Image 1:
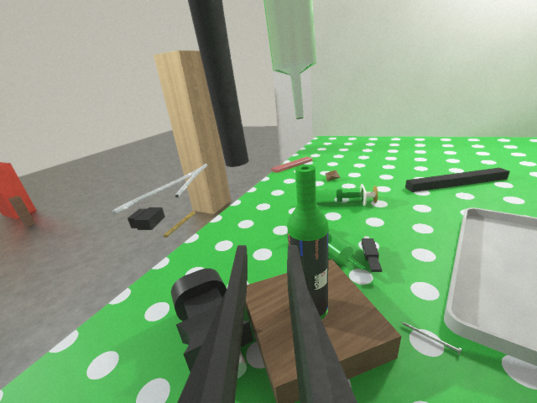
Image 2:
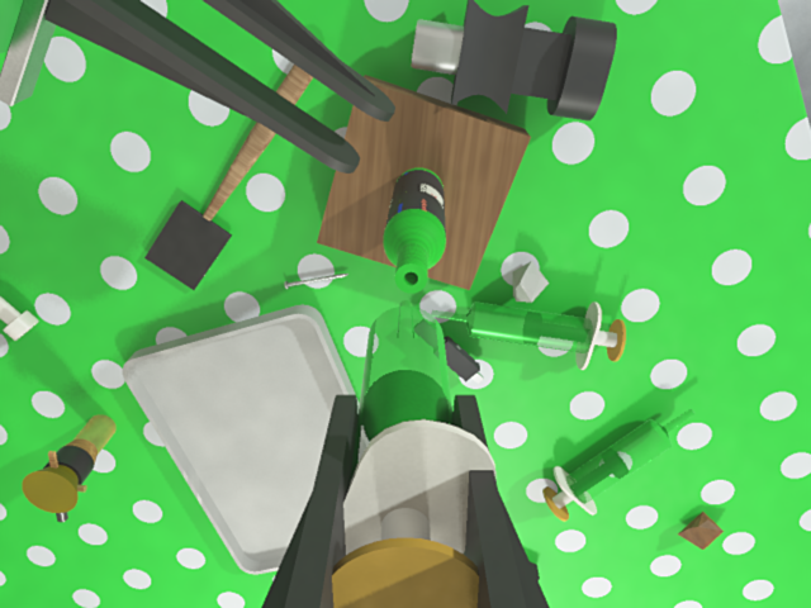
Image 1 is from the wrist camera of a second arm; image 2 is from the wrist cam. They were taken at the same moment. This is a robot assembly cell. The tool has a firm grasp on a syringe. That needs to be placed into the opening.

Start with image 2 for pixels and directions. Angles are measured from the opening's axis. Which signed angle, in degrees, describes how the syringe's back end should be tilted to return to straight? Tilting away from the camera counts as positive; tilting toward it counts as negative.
+3°
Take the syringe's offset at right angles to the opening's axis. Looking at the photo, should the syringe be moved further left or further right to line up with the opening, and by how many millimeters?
Further right, 1 mm
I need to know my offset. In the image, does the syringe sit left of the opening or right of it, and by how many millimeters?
Left of it, 1 mm
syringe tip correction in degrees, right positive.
2
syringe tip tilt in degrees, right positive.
-2
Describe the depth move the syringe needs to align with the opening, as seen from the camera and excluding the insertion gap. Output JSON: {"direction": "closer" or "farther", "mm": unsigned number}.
{"direction": "farther", "mm": 3}
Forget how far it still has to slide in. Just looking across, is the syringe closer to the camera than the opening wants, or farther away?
closer
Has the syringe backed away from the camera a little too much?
No
